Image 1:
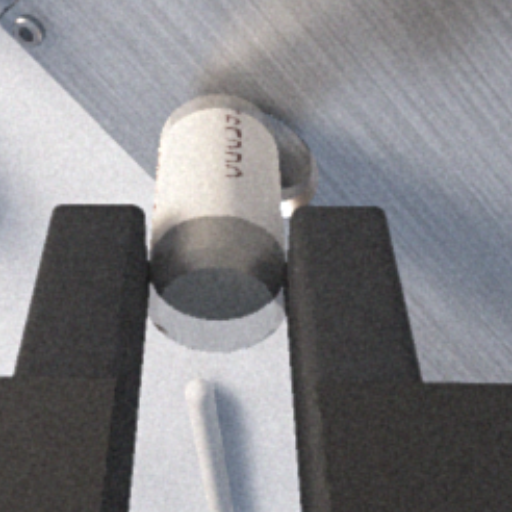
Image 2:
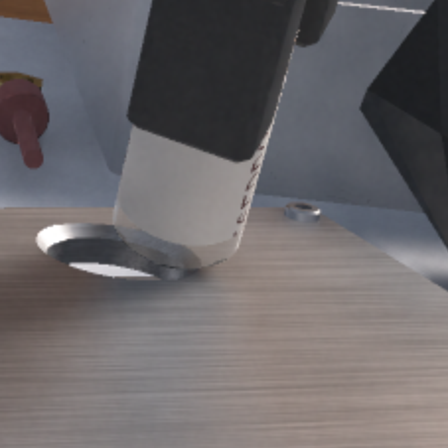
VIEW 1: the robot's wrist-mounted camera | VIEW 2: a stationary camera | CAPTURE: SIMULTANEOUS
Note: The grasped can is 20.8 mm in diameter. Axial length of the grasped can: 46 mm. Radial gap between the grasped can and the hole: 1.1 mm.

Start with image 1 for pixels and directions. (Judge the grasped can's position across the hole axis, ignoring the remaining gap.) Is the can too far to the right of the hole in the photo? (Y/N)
N
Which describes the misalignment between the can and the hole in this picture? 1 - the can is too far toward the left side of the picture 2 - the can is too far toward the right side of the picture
1
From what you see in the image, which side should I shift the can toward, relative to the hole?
The right
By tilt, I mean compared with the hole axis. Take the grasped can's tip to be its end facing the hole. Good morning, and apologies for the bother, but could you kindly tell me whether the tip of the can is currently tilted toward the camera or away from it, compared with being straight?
Away
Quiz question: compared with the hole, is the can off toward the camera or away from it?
Toward it
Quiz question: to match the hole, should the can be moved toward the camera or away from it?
Away from it
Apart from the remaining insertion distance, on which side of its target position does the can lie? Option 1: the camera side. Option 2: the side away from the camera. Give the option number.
1
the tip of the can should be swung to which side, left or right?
right
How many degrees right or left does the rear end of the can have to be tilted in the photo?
15° left.
